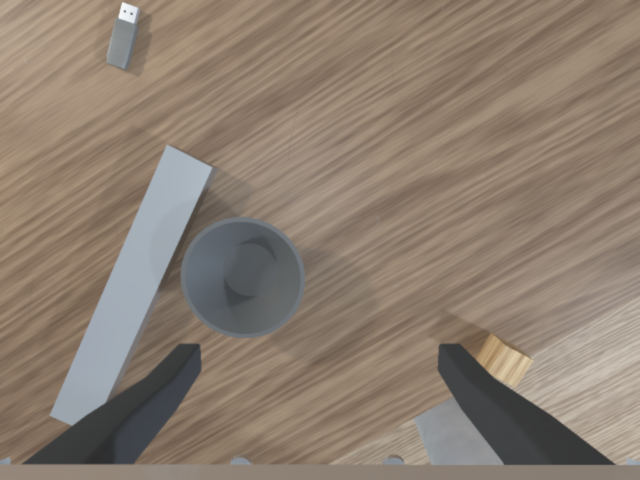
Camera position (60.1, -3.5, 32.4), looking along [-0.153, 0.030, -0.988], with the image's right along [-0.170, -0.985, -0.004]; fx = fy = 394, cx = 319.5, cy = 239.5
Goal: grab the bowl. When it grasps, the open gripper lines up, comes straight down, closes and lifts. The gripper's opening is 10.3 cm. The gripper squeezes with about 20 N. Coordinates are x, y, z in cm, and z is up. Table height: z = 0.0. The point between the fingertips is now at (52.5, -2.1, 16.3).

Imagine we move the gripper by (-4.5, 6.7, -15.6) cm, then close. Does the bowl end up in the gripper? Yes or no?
No
